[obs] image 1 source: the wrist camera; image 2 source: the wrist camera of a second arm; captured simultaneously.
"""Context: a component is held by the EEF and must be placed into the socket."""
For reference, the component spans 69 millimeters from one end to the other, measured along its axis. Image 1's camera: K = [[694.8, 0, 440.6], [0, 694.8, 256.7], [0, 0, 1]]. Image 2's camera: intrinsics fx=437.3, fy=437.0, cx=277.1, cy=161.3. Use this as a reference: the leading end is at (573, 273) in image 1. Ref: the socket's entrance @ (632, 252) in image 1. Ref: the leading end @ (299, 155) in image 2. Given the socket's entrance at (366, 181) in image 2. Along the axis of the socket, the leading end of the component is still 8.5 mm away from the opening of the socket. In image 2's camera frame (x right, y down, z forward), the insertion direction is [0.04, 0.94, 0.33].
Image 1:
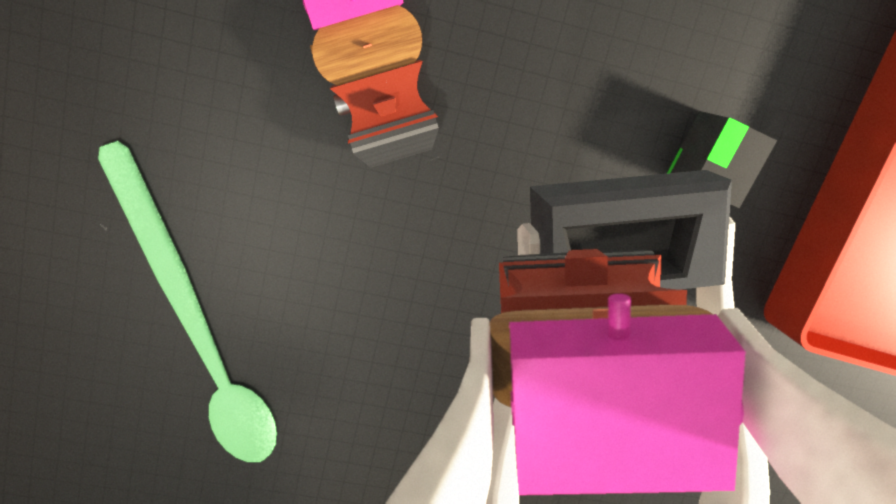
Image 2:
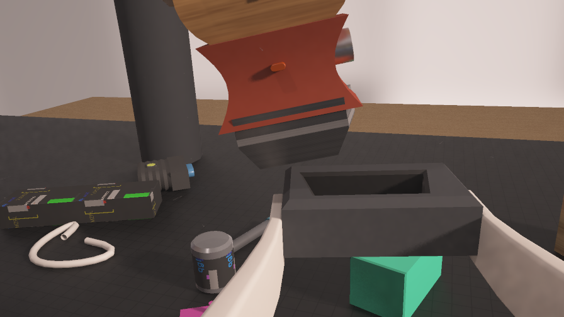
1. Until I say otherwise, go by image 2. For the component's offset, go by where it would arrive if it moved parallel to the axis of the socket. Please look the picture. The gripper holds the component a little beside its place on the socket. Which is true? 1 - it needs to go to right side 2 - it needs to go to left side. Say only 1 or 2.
1
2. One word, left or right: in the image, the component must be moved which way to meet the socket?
right
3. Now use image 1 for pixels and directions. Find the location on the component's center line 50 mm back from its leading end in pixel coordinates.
(606, 368)
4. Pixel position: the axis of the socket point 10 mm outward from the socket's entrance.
(647, 264)
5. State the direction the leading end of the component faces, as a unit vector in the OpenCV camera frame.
[0.06, -0.32, 0.94]
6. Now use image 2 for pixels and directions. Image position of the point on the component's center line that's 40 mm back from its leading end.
(266, 2)
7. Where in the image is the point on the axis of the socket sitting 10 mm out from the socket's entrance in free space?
(367, 147)
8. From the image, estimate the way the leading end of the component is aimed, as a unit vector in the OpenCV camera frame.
[0.21, 0.92, 0.32]
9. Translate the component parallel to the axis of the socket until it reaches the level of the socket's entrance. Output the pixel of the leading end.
(299, 184)
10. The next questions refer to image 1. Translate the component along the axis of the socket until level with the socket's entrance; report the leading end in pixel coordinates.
(563, 262)
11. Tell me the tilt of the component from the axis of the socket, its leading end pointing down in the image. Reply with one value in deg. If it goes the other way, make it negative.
-0.9
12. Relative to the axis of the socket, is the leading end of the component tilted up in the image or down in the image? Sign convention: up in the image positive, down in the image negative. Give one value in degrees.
0.9
